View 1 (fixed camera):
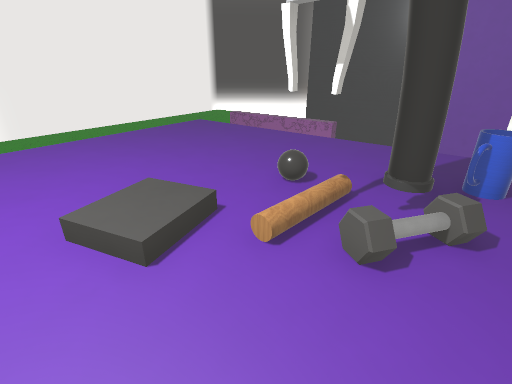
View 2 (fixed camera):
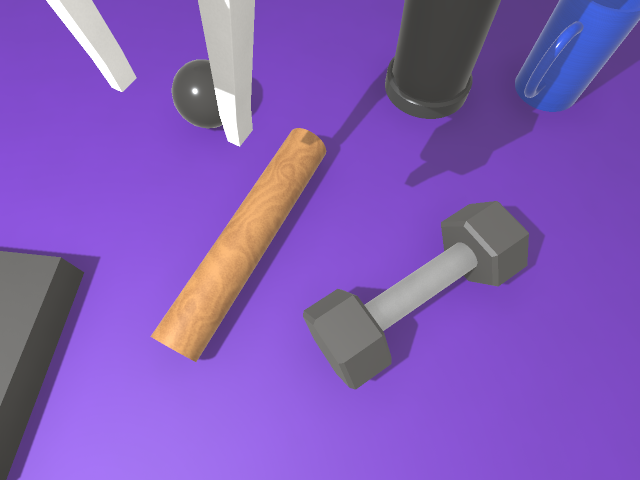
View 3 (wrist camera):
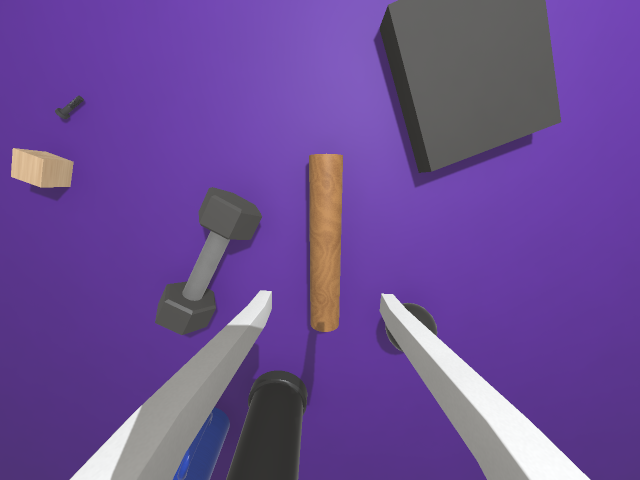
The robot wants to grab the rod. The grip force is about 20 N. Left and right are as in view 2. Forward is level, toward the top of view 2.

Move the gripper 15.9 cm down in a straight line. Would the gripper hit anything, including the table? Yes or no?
No
